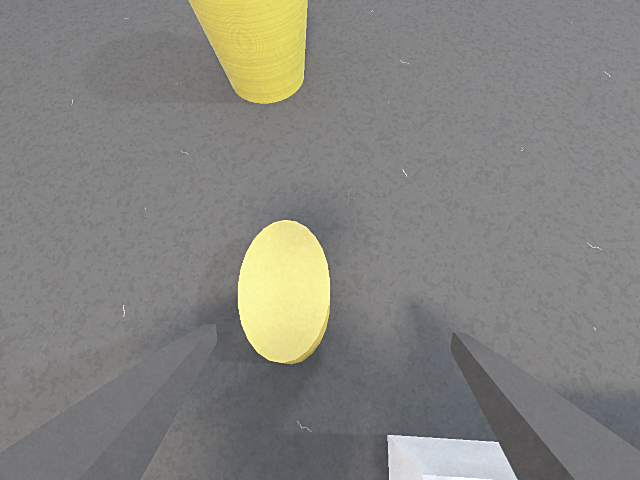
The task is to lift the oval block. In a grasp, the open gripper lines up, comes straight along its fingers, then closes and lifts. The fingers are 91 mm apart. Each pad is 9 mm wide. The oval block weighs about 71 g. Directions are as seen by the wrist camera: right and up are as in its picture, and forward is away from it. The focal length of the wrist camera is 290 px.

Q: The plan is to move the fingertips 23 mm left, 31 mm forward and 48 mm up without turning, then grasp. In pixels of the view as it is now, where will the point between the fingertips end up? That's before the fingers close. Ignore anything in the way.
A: (283, 218)

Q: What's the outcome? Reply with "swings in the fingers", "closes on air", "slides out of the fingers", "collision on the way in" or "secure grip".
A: closes on air

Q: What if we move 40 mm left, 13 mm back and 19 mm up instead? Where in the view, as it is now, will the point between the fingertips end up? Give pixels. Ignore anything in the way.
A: (216, 292)

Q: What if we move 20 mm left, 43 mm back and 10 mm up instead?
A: (254, 354)

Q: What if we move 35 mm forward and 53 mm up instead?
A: (328, 209)

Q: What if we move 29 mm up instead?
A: (331, 262)

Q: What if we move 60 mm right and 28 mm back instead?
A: (541, 368)

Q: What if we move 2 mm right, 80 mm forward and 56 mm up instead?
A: (330, 212)

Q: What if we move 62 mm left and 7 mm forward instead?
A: (181, 330)

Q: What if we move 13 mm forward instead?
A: (330, 326)
